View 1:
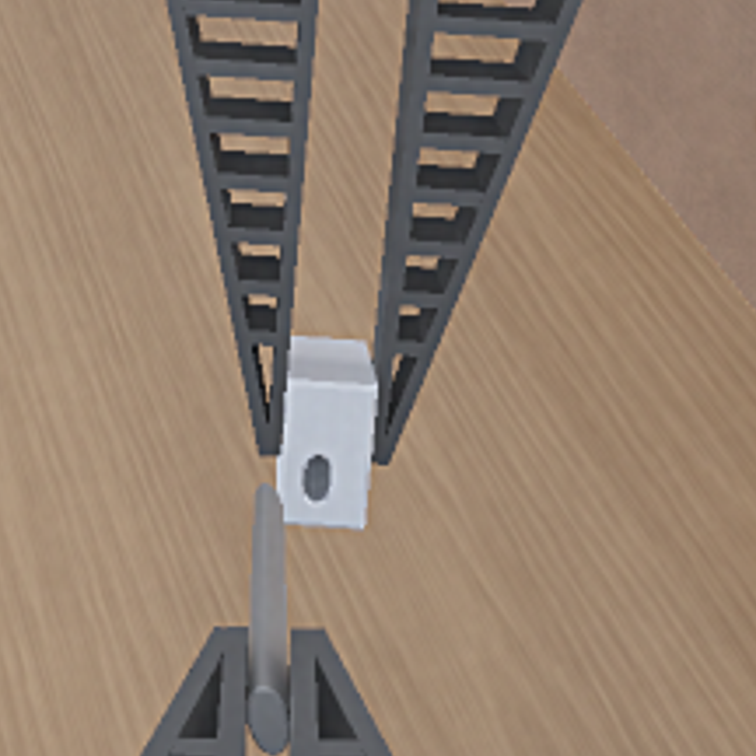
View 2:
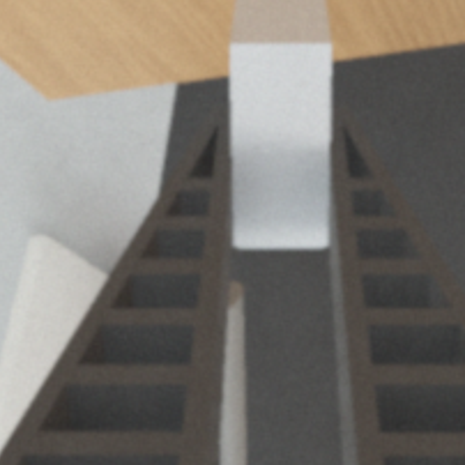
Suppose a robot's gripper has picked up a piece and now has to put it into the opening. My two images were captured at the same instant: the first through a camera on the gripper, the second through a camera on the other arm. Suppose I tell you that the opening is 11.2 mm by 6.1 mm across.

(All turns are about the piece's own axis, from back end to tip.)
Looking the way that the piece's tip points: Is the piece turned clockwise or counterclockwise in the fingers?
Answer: counterclockwise
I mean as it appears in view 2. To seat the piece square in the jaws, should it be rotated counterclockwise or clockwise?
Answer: counterclockwise
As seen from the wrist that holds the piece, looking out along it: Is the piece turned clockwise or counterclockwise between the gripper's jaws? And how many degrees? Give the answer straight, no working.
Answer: 12° counterclockwise
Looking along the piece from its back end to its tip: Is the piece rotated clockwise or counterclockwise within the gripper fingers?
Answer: counterclockwise
